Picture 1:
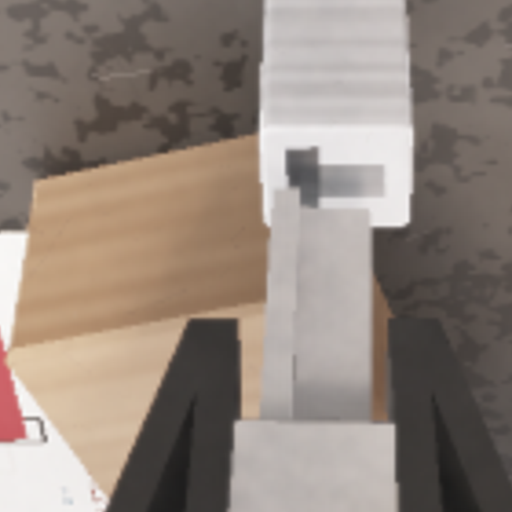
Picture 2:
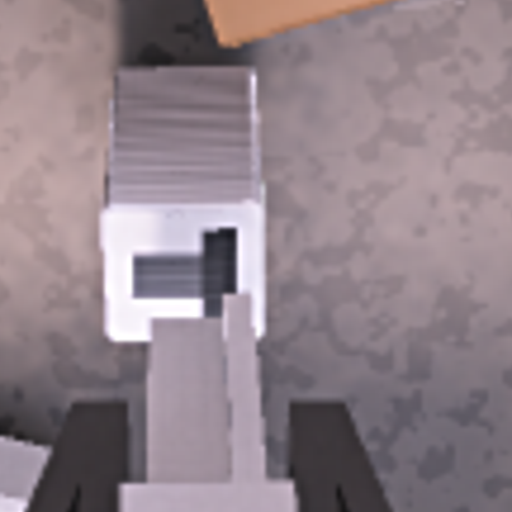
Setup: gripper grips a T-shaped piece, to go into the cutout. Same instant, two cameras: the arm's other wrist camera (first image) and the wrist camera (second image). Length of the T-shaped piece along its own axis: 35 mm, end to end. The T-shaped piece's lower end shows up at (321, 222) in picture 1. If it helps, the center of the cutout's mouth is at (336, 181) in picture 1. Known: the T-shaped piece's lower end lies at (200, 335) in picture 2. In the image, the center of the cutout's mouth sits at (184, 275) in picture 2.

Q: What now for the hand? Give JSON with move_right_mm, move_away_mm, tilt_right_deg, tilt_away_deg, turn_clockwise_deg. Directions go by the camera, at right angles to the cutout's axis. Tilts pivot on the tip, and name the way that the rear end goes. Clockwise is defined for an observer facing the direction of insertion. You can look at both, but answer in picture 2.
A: {"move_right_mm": -1.3, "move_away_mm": -1.7, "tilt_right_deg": -1, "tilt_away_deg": -2, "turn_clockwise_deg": -1}
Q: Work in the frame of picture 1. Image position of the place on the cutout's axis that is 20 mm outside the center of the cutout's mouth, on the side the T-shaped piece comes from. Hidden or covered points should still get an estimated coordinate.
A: (337, 367)
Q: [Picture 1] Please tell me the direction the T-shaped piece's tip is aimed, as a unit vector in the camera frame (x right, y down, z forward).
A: [0.02, -0.69, 0.72]
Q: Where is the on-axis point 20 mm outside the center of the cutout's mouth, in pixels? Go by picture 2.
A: (182, 420)
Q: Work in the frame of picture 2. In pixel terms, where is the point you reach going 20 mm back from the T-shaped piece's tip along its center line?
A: (205, 501)
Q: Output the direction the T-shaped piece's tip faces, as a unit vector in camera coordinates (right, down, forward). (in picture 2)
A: [-0.02, -0.51, 0.86]
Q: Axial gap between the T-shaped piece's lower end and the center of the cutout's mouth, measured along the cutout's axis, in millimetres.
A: 6.3 mm
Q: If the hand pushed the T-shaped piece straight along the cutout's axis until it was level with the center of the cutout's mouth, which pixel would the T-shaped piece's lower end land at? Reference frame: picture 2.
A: (200, 293)
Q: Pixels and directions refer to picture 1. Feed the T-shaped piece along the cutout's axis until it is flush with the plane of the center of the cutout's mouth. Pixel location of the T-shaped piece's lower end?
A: (321, 167)
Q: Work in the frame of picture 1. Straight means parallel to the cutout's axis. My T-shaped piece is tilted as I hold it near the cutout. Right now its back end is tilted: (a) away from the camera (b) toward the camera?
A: b
